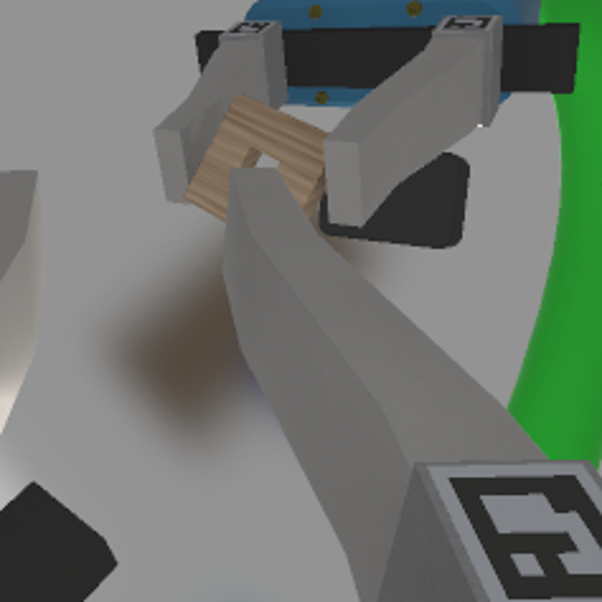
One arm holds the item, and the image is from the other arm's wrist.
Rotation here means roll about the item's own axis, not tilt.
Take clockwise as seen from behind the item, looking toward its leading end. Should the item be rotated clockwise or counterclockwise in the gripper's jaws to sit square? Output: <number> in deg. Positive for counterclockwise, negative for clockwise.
-20

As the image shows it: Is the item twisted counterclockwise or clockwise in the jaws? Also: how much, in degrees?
clockwise, 20°
